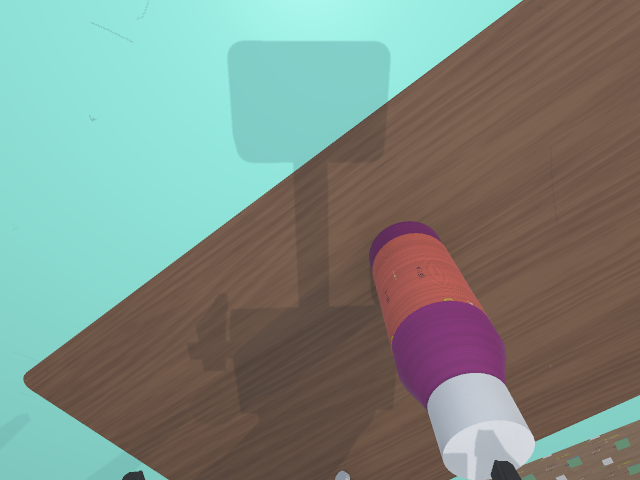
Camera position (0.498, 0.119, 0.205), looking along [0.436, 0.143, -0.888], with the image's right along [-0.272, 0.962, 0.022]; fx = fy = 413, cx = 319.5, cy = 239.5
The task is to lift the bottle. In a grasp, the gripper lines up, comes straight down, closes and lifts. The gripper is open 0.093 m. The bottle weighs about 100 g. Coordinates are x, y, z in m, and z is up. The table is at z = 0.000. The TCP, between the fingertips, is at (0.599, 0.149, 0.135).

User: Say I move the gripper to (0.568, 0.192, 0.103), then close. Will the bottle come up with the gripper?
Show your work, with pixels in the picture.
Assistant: Open fingertips: (327, 337) and (617, 330)
Their height above the table: 0.103 m
Way in: clear.
Between the pads: nothing. They close 0.011 m to the side of it.
Answer: No.

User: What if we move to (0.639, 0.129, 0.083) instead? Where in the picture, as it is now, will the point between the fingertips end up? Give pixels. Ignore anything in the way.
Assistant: (243, 402)

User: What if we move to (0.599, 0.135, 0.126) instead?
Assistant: (271, 433)

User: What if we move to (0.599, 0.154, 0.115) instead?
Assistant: (334, 412)

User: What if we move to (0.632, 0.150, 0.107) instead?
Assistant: (295, 451)

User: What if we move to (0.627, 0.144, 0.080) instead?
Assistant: (285, 383)
